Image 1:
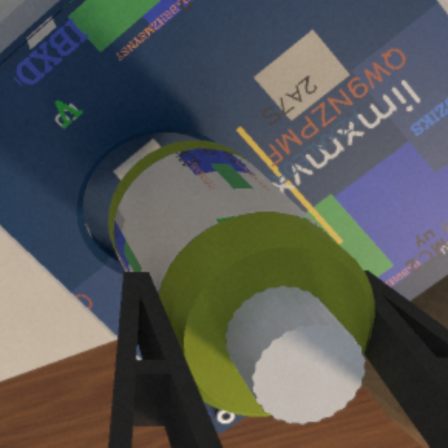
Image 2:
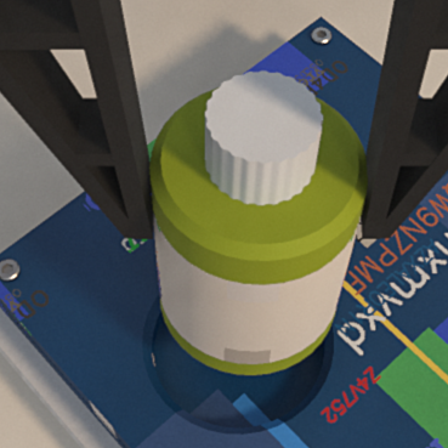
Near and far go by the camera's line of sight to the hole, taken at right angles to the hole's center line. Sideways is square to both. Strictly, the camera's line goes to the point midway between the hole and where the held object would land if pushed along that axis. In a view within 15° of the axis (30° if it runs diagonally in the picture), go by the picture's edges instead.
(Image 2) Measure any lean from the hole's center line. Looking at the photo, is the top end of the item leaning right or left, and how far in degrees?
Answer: Right, 2°

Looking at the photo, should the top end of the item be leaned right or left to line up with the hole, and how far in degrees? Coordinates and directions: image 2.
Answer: Left, 2°

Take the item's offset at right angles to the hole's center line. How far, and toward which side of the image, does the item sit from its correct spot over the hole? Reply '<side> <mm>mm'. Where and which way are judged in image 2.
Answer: right 2.3mm

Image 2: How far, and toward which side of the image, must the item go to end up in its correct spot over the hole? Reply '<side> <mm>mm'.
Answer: left 2.3mm

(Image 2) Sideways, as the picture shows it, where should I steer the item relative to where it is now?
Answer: Further left

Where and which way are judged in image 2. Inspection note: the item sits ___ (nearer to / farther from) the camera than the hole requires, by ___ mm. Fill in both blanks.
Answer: Farther from, 5.0 mm

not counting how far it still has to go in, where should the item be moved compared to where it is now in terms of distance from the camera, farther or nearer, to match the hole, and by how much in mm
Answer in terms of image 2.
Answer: nearer, 5.0 mm

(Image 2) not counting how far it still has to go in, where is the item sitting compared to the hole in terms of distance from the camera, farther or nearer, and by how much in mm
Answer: farther, 5.0 mm

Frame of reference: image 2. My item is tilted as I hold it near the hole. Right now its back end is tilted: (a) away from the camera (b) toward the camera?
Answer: a
